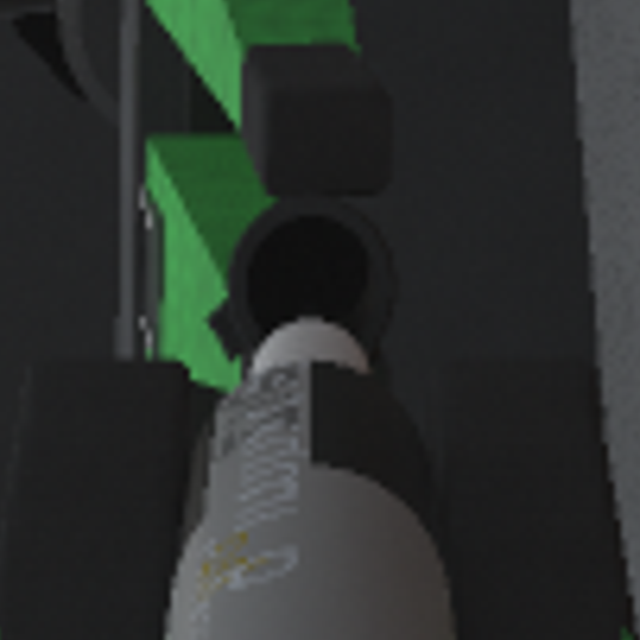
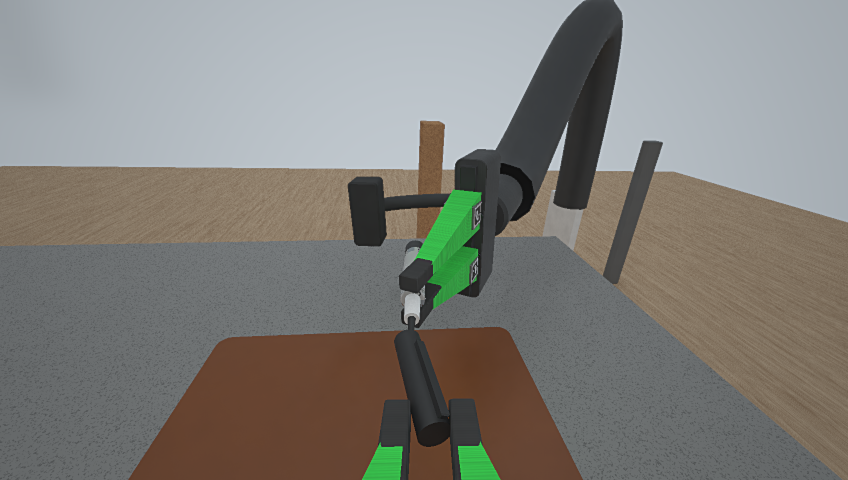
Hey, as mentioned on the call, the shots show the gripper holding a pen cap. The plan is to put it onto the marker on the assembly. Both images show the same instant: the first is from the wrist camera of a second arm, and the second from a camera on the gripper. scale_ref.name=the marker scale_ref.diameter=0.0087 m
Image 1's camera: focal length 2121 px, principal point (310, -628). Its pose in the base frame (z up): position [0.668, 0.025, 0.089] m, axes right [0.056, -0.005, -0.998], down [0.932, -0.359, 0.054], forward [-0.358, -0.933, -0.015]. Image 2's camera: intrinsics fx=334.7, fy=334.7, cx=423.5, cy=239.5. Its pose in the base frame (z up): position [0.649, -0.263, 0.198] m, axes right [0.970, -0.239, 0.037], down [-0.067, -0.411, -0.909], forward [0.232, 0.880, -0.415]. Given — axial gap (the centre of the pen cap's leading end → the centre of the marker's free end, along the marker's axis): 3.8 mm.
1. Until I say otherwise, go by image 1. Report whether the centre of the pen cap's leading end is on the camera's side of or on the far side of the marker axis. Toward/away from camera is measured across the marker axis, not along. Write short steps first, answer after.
Image 1: leading end at (311, 285), marker at (310, 327)
Image 2: leading end at (406, 339), marker at (410, 333)
Let g be the gap along the axis, d the offset away from image 1's camera, and s the offset to the right in image 1
s ≈ 0.0 mm
In image 1 it looks 2.8 mm out along the axis: 0.29 g - 0.96 d = 2.8
In image 2 it looks 2.6 mm out along the axis: 0.65 g - 0.06 d + 0.76 s = 2.6
Solving: g = 3.8 mm, d = -1.8 mm
=> Camera's side
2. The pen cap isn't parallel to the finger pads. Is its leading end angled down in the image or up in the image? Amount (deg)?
14° up
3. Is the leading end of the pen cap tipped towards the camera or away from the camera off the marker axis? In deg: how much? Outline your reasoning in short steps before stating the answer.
Leading end at (311, 285)
30 mm back along its center line: (315, 272)
If it were straight, that would be at (311, 180)
The difference has a component of 88.4 px away from the camera
At about 12.11 px/mm, that's 88.4 / 12.11 = 7.3 mm
Its back end leans asin(7.3 / 30) = 14° that way, so its leading end points towards the camera
=> 14° towards
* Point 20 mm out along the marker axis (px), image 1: (310, 247)
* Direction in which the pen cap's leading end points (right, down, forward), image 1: [-0.01, -0.36, -0.93]
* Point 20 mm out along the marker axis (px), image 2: (409, 365)
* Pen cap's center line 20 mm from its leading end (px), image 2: (416, 372)
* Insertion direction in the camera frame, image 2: [0.00, -0.42, 0.91]
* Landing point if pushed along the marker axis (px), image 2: (407, 334)
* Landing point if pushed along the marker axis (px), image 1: (311, 301)
